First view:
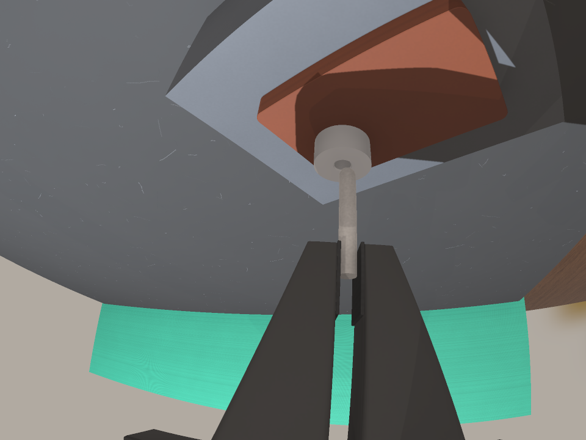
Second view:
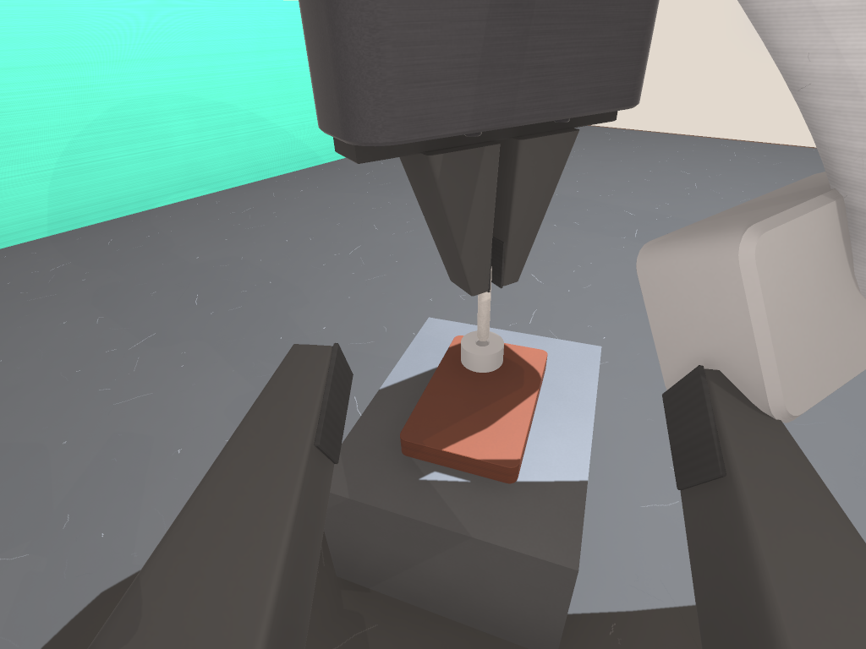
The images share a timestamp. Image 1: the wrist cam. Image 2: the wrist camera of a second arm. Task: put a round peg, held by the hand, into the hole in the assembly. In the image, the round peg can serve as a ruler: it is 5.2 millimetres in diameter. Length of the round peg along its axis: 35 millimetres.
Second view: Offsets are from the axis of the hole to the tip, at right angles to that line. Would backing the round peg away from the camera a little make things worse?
No

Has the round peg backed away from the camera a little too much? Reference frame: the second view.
No

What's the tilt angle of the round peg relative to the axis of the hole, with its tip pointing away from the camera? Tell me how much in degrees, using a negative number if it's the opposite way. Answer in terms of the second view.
0.0
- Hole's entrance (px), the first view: [342, 165]
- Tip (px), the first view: [347, 169]
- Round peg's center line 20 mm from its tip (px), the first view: [347, 225]
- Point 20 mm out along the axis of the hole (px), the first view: [342, 220]
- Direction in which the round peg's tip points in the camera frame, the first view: [0.08, -0.88, 0.46]
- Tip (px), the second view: [482, 340]
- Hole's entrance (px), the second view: [482, 342]
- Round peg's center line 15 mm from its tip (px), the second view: [483, 310]
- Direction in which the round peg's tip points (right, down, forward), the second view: [0.03, 0.84, 0.55]
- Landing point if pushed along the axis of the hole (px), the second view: [482, 345]
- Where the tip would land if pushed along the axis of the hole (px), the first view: [347, 162]
